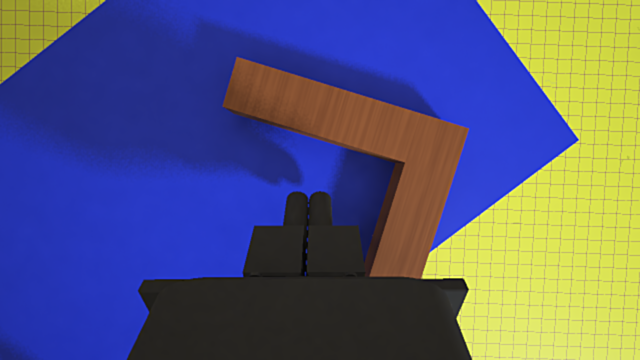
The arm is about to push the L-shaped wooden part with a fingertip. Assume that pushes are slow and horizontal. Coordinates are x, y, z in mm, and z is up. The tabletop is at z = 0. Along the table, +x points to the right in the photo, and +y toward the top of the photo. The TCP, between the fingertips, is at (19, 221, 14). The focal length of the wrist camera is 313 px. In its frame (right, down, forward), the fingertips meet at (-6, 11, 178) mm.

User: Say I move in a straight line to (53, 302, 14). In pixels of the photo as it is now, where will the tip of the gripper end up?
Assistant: (369, 54)

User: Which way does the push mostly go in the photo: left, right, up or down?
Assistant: up

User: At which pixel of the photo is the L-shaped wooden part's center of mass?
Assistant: (367, 186)

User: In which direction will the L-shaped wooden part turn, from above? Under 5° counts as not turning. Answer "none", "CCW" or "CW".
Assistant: CW
